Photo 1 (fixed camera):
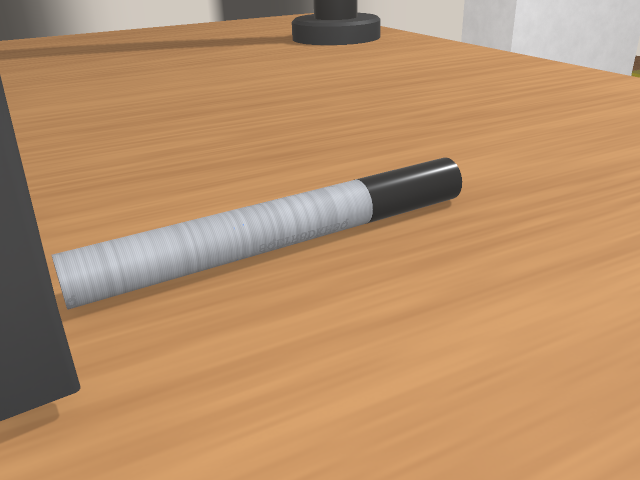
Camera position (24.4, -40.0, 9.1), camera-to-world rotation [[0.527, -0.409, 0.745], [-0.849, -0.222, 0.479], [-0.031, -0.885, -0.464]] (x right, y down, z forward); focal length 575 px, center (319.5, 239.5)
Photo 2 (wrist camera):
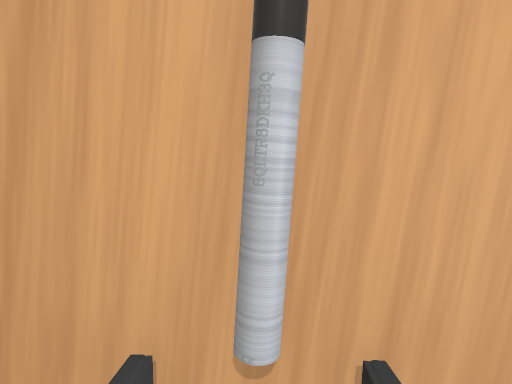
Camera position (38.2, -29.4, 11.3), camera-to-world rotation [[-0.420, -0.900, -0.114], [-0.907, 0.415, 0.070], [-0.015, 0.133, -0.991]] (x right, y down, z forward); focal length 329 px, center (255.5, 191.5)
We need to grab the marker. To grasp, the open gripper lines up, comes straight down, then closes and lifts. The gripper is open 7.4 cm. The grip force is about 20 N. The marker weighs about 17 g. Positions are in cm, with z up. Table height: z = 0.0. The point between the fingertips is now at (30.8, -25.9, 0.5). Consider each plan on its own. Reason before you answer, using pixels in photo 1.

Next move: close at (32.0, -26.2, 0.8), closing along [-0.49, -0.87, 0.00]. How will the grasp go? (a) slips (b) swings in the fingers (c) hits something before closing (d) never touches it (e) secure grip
Open fingertips: (42, 230) and (75, 352)
Their height above the table: 0.8 cm
Way in: clear.
The fingers overlap it by 0.8 cm from their tips.
Width at the pads: 1.5 cm
Once gripped, the pads press on it about 5° from head-on.
Weight: about 17 g
Center of mass: (284, 221), 6.8 cm horizontally from the middle of where it's gripped
The pads can hold that.
Answer: e

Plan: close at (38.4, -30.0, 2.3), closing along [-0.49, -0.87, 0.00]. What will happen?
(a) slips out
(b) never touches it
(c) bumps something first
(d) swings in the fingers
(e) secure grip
Open fingertips: (246, 147) and (350, 221)
Their height above the table: 2.3 cm
Way in: clear.
Between the pads: nothing. They close 0.7 cm short of it.
Answer: b
